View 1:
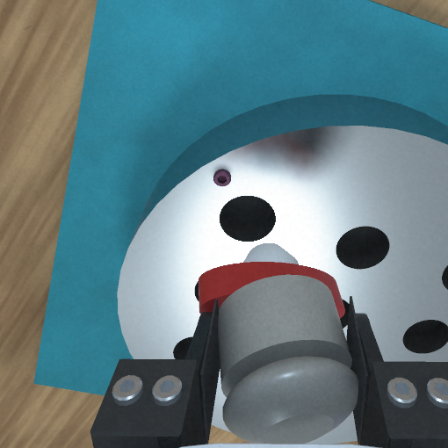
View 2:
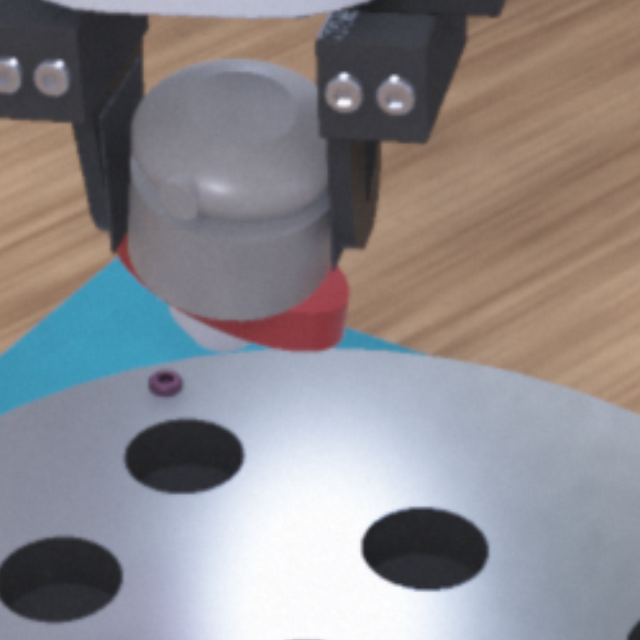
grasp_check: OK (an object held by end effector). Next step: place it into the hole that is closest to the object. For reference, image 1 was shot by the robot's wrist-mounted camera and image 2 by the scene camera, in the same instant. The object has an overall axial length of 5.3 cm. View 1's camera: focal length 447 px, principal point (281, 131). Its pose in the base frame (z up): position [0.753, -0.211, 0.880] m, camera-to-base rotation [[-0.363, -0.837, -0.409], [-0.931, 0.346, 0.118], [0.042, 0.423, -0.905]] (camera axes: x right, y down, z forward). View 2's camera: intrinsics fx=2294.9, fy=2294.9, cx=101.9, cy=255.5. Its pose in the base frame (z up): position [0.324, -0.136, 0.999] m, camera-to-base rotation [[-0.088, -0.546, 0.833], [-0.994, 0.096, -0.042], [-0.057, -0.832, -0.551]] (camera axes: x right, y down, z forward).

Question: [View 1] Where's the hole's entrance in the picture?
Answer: (247, 219)
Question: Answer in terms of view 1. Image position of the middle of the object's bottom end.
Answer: (265, 255)
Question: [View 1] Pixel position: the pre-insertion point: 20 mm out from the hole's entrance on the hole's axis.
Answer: (246, 253)
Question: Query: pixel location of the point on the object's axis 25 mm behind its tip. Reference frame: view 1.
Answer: (278, 323)
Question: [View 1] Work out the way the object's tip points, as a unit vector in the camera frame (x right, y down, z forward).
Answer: [-0.18, -0.59, 0.79]
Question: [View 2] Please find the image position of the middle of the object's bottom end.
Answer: (222, 326)
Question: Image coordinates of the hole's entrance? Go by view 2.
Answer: (184, 455)
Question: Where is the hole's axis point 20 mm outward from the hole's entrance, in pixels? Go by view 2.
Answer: (180, 368)
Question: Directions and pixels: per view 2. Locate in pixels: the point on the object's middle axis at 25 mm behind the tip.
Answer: (231, 229)
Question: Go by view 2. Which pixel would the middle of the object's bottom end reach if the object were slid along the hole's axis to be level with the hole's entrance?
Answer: (226, 444)
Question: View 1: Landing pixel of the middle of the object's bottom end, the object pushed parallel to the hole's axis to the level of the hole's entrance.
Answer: (264, 208)
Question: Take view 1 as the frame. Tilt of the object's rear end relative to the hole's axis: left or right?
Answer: Right
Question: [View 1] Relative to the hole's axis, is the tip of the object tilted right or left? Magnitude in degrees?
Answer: 8° left
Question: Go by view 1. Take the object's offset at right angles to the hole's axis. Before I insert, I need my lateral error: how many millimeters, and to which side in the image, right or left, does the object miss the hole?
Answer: 6.7 mm, right
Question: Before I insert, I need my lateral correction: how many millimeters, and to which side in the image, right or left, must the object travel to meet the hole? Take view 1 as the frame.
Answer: 6.7 mm, left
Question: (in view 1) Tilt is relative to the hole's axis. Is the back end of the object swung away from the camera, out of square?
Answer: Yes
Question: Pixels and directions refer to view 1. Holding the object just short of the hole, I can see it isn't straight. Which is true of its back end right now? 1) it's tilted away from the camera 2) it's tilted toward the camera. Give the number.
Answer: 1
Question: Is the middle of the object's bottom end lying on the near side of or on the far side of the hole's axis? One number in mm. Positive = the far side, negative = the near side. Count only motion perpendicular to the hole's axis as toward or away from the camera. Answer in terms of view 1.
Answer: -5.1
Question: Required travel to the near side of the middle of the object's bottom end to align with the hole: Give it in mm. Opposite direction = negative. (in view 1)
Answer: -5.1
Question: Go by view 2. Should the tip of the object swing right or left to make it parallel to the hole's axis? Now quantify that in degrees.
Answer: 4° right
